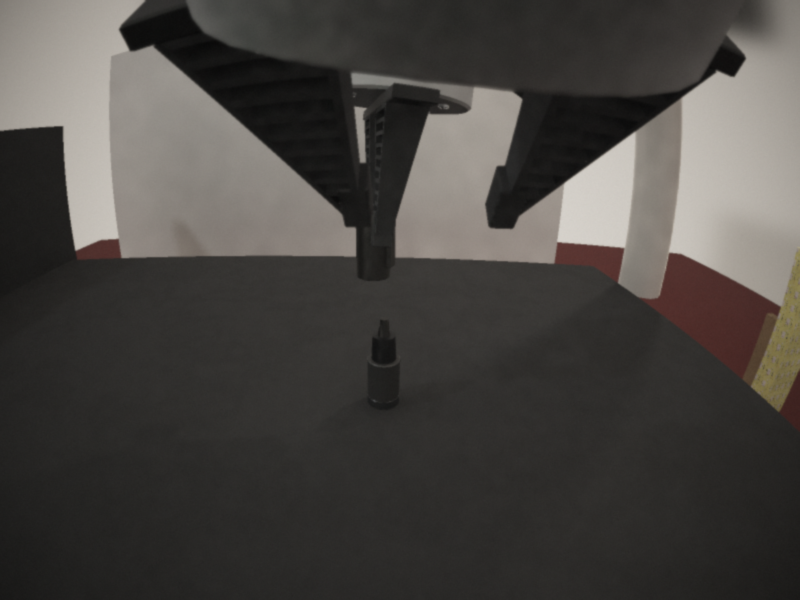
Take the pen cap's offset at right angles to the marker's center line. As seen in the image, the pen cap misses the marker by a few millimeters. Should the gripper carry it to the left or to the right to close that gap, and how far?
To the right, 6.2 mm
